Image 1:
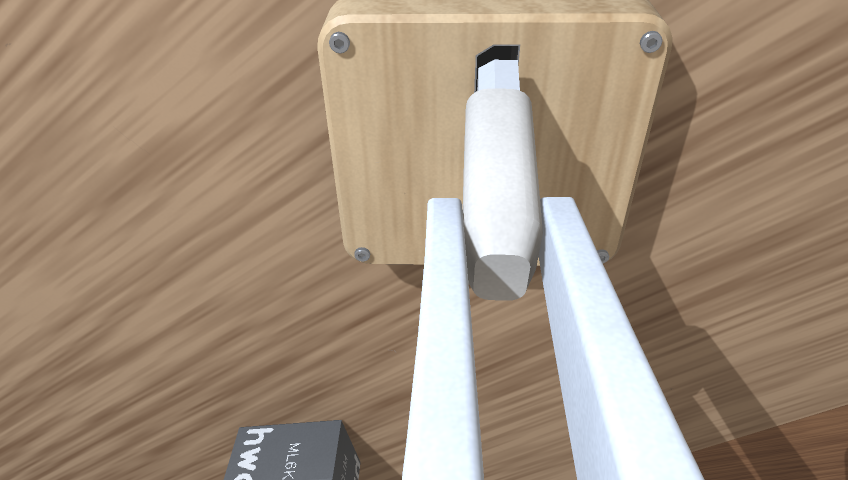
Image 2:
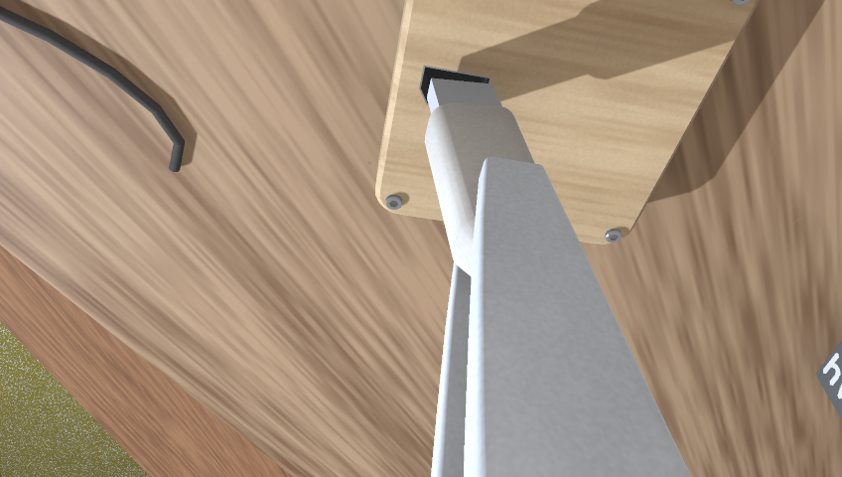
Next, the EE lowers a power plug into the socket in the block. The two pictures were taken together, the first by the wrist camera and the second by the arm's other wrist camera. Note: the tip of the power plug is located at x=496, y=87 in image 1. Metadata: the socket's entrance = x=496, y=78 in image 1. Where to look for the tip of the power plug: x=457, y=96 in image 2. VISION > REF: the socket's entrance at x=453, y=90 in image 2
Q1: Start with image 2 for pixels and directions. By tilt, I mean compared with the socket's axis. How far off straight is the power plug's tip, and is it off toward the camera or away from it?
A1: 4°, toward the camera

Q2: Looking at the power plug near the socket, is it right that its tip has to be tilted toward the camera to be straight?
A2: No

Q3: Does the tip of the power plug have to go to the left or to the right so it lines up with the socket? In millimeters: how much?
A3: left, 1.0 mm

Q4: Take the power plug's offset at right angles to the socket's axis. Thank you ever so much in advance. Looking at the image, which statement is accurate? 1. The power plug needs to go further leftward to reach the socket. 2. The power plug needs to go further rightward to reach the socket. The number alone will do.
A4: 1
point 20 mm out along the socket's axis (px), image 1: x=502, y=121
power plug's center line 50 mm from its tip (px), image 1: x=500, y=259
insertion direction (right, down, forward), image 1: [0.03, -0.64, 0.76]
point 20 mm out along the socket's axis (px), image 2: x=456, y=136
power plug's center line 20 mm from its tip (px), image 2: x=475, y=148
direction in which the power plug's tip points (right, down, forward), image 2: [-0.14, -0.70, 0.70]
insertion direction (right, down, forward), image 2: [0.01, -0.66, 0.75]
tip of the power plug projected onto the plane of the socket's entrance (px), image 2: x=457, y=91
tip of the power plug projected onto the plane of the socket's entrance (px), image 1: x=495, y=82

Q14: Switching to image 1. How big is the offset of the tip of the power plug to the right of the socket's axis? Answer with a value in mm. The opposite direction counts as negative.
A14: -0.3

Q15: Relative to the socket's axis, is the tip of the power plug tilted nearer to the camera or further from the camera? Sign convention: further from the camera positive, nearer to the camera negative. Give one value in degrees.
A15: -9

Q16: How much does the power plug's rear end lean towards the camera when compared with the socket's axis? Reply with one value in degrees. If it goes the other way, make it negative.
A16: -9
